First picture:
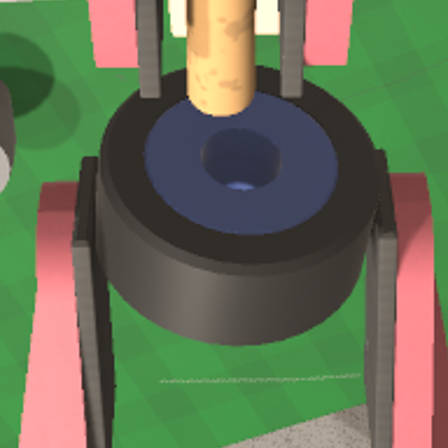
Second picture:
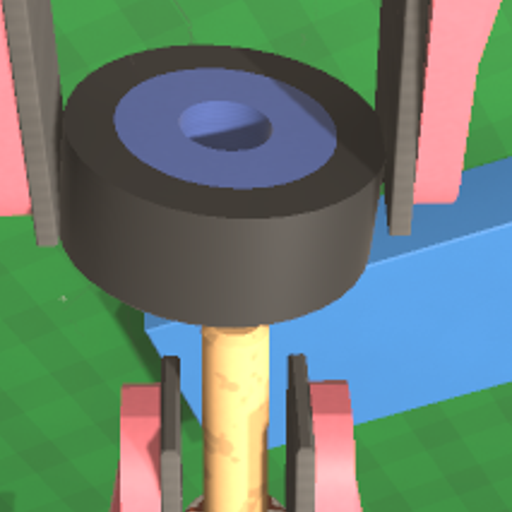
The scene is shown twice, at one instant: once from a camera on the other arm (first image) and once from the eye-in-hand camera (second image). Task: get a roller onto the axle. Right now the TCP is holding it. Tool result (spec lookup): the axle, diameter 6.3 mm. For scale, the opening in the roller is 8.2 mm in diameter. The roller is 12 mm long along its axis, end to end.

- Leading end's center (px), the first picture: (241, 158)
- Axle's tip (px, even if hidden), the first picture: (221, 95)
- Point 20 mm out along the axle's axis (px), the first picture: (222, 222)
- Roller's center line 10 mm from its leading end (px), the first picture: (231, 222)
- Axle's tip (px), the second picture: (235, 320)
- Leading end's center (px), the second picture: (213, 235)
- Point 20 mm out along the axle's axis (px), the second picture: (235, 131)
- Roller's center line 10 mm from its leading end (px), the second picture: (224, 142)
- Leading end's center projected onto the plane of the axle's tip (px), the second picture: (214, 321)
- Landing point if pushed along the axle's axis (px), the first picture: (242, 96)
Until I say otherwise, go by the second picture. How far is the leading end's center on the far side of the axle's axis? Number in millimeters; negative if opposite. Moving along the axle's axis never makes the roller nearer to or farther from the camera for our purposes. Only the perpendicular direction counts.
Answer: -0.1
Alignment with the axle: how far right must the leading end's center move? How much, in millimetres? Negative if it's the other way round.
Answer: +2.0
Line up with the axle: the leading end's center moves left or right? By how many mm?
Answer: Right, 2.0 mm
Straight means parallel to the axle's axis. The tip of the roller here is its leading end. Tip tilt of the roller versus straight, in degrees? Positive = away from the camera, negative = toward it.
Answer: +3°
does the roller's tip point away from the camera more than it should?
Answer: yes
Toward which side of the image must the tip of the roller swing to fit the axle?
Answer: Right
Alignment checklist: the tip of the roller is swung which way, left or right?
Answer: left
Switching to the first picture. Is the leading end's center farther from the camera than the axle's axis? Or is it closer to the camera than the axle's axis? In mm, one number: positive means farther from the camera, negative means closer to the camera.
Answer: -0.1
